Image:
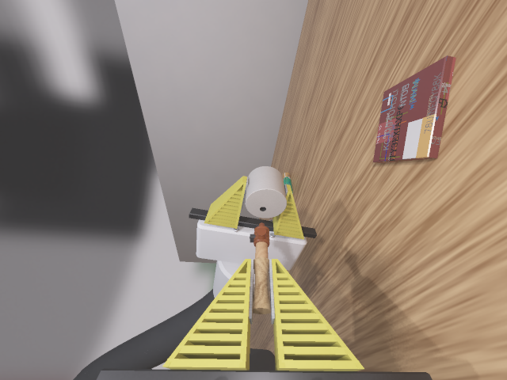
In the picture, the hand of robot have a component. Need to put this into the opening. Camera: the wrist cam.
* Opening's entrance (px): [262, 209]
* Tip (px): [261, 224]
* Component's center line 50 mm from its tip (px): [261, 307]
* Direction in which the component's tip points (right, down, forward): [0.02, -0.65, 0.76]
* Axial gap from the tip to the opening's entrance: 15 mm
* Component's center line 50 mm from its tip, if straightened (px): [262, 307]
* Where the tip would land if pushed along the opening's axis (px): [261, 208]

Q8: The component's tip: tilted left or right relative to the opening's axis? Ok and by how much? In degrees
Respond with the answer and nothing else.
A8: Right, 1°

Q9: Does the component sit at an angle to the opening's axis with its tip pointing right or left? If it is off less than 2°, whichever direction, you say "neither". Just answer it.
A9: neither

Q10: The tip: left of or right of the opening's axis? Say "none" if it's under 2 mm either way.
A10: none

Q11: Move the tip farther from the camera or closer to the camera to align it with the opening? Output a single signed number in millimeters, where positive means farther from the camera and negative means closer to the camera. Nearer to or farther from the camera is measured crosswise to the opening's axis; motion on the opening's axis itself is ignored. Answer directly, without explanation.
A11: 1
